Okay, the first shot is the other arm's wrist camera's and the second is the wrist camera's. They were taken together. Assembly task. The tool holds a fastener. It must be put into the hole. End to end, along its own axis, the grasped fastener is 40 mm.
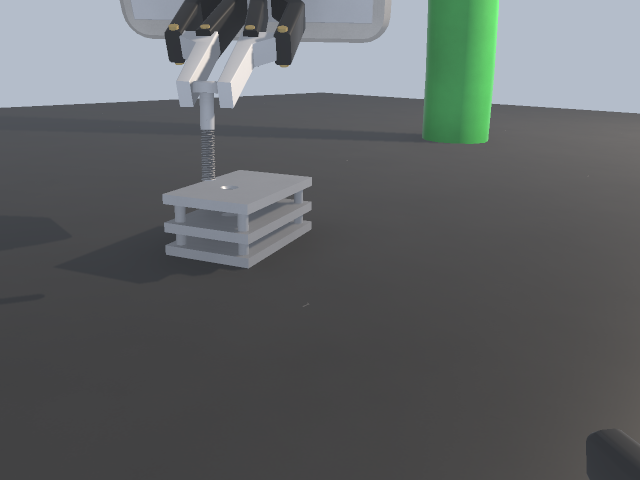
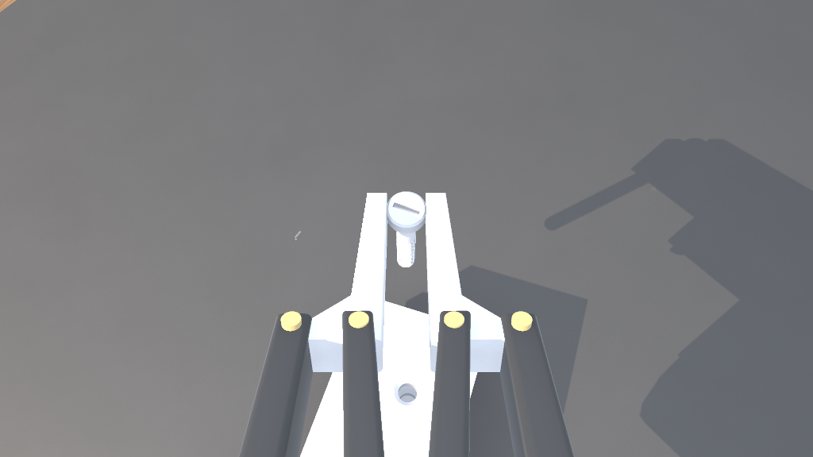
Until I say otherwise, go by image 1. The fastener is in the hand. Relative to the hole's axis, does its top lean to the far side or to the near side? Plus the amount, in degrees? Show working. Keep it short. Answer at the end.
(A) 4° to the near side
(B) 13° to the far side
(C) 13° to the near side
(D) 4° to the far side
If it were straight, the fastener would be seen about 79° from end-on
It's seen about 83° from end-on
Its top leans 83 - 79 = 4° to the far side, so its leading end points to the near side
=> D

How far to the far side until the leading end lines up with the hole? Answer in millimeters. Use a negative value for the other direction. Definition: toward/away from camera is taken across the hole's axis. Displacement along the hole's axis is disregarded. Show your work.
Image 1: leading end at (208, 180), hole at (229, 187)
Image 2: leading end at (405, 259), hole at (407, 391)
Let g be the gap along the axis, d the offset away from image 1's camera, and s the offset to the right in image 1
s ≈ -9.4 mm
In image 1 it looks 3.3 mm out along the axis: 0.98 g + 0.21 d = 3.3
In image 2 it looks 43.3 mm out along the axis: 0.24 g - 0.94 d - 0.24 s = 43.3
Solving: g = 12.1 mm, d = -40.6 mm
=> 40.6
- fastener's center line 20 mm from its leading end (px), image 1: (207, 132)
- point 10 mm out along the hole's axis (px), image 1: (229, 167)
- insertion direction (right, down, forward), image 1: [-0.02, 0.96, 0.29]
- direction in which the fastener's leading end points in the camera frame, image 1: [-0.02, 0.97, 0.22]
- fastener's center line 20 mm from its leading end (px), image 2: (406, 236)
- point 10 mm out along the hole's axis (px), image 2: (407, 383)
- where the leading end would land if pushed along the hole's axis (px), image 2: (405, 273)
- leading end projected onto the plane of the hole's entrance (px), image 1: (209, 207)

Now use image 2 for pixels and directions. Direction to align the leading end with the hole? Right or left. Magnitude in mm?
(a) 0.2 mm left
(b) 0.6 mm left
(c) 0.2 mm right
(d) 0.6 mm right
d

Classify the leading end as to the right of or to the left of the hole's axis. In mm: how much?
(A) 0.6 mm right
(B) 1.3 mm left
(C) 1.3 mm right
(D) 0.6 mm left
D
